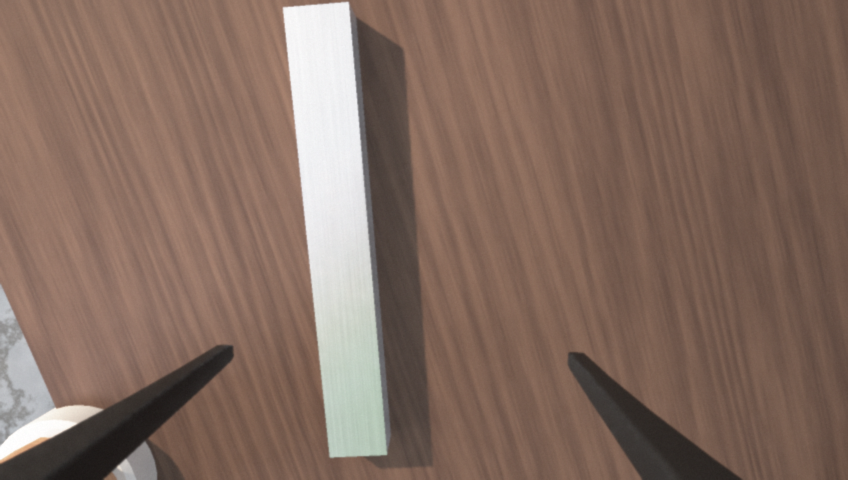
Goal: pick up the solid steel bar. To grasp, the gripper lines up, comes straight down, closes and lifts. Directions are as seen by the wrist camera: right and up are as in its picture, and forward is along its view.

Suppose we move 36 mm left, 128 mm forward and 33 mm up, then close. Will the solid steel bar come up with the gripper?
Yes
